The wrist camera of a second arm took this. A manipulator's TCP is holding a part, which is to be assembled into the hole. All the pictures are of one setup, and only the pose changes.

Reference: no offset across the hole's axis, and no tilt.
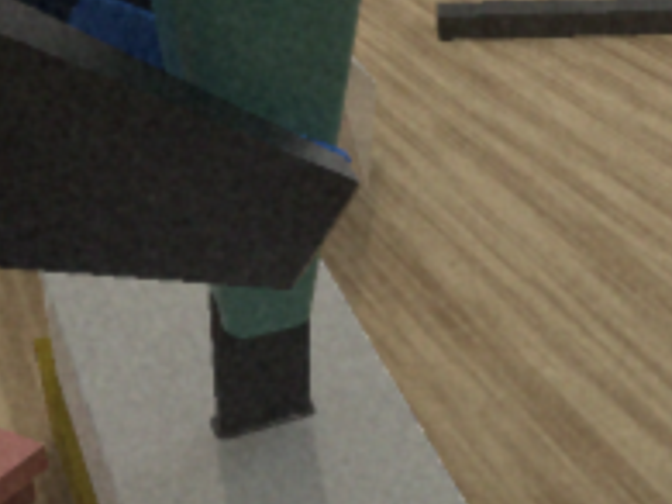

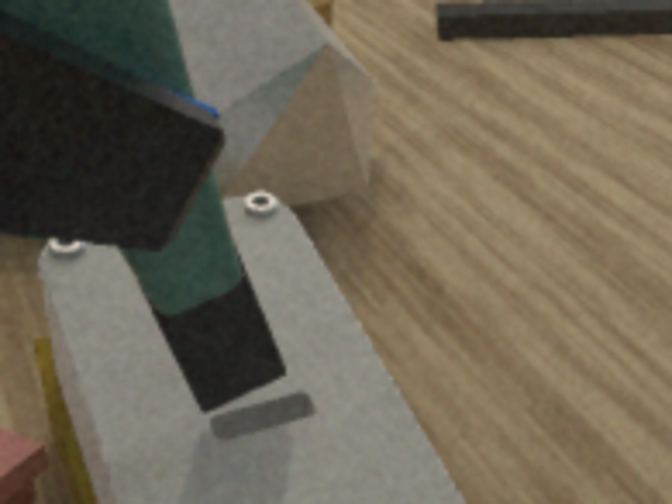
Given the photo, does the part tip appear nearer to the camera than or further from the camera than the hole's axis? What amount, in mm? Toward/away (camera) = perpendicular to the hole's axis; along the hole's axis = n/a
1.4 mm further
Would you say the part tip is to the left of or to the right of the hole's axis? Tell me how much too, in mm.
2.9 mm left
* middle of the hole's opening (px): [263, 415]
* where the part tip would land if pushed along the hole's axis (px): [243, 410]
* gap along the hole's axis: 4.9 mm

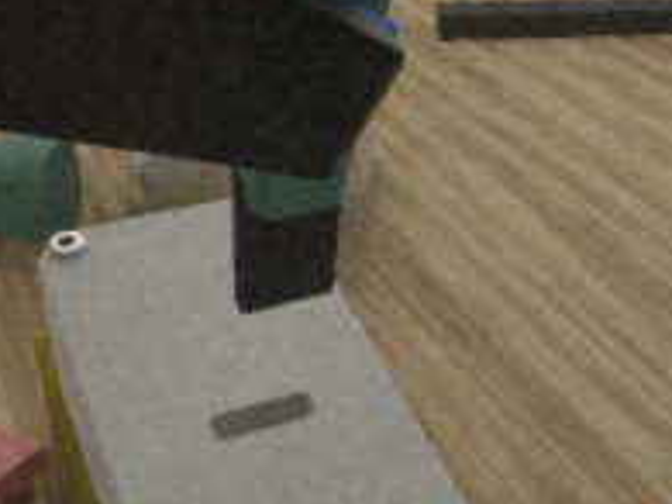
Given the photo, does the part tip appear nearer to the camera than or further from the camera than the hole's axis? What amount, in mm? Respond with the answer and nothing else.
1.5 mm further
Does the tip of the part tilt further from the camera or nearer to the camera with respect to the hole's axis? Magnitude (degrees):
9° further
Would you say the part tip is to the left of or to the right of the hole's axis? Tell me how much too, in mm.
3.4 mm right
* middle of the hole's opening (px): [263, 415]
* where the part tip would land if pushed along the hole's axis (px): [285, 407]
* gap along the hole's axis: 23.2 mm

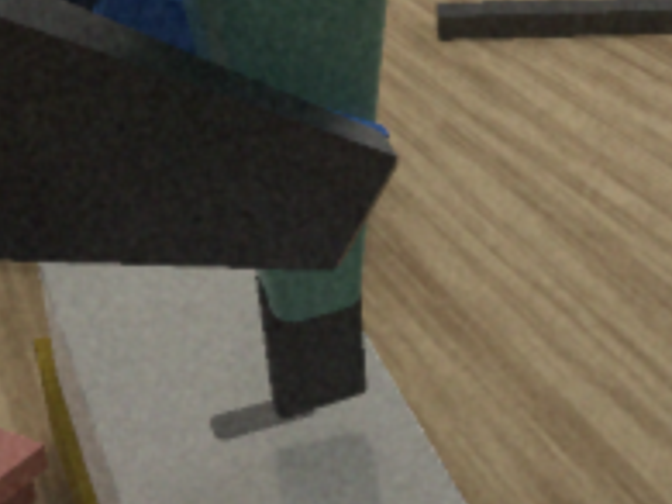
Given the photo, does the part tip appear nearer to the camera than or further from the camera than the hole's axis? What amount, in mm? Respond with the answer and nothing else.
1.5 mm nearer
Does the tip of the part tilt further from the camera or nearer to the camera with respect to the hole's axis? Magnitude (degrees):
1° further
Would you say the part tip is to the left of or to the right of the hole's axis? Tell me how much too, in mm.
8.5 mm right
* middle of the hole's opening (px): [263, 415]
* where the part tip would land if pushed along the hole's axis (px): [319, 421]
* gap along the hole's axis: 5.0 mm

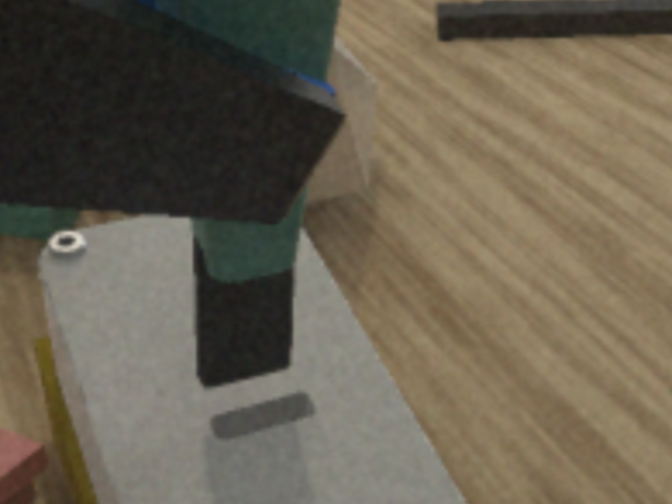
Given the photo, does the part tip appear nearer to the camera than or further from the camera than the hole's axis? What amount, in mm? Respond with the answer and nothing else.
3.6 mm further
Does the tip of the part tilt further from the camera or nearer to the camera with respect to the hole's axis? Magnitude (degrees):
2° nearer
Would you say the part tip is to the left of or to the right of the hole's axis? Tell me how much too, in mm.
2.6 mm left
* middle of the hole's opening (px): [263, 415]
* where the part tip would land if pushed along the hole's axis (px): [245, 399]
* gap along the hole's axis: 5.9 mm
